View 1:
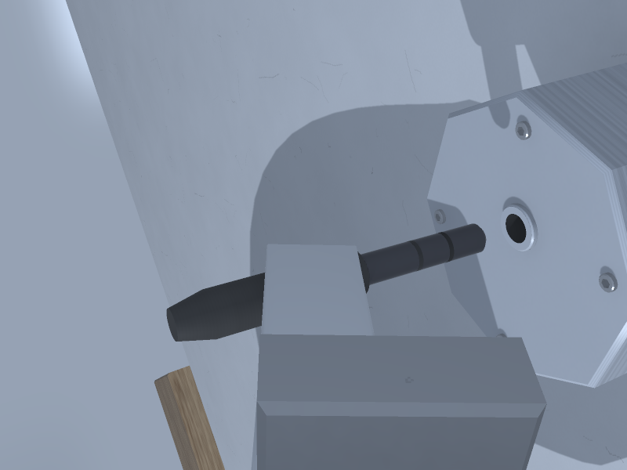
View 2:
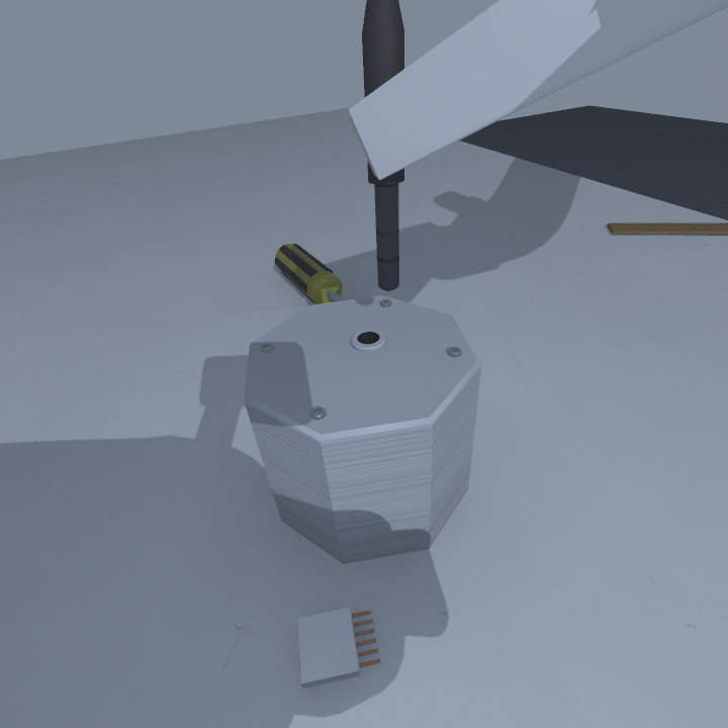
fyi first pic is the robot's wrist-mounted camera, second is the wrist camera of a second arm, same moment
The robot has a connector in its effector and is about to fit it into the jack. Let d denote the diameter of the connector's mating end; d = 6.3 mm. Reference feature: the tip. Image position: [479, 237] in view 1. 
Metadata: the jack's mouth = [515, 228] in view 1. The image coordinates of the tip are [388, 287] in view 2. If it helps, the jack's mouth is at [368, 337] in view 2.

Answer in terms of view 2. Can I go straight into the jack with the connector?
No. Tilt the connector's tail end 3° toward the viewer, pivoting on its tip. Move the connector 7.1 mm to the left and 3.2 mm toward the viewer. Then guide it straight in.
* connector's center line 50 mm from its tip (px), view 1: [264, 298]
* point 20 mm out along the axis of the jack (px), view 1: [443, 253]
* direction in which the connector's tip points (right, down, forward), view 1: [0.89, -0.23, 0.39]
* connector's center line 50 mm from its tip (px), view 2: [384, 89]
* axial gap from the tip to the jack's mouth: 15.1 mm
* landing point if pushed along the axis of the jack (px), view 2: [390, 330]
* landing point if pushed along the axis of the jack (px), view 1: [534, 217]
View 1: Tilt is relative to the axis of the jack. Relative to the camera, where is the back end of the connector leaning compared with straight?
Toward the camera
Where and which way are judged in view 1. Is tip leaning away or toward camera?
away
